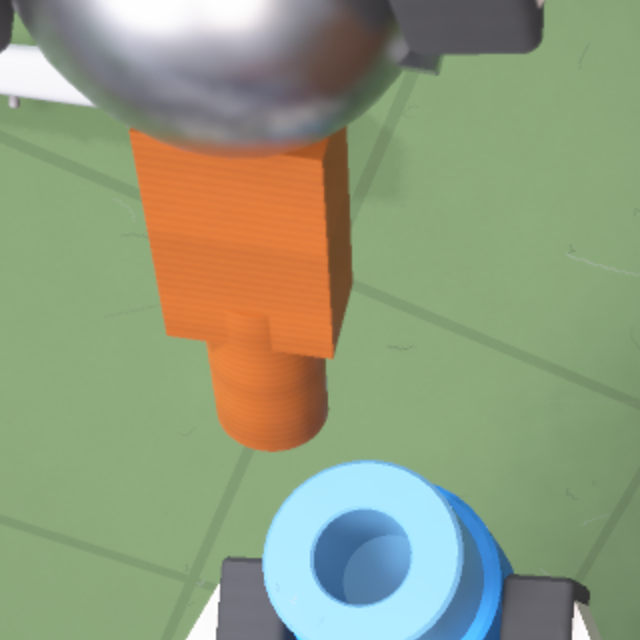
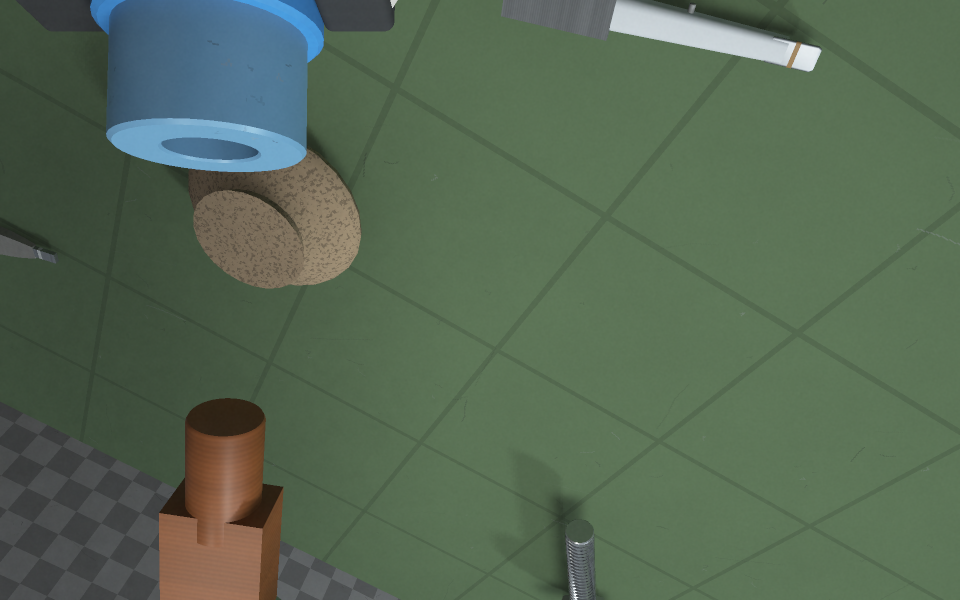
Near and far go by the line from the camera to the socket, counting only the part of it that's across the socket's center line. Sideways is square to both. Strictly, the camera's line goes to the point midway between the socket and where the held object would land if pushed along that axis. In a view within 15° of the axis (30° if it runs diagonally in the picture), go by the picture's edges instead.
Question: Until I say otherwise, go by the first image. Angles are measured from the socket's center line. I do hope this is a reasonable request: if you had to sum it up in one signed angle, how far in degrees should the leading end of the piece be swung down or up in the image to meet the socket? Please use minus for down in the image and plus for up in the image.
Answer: +24°
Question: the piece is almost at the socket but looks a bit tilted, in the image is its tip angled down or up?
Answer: its tip is angled down.
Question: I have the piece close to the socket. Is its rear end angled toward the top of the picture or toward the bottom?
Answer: Top
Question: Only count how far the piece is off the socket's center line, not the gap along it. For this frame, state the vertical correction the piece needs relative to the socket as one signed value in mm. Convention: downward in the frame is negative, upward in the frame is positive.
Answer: -4.5 mm
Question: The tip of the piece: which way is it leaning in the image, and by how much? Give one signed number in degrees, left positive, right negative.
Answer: 11°
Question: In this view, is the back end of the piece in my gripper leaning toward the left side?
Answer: No
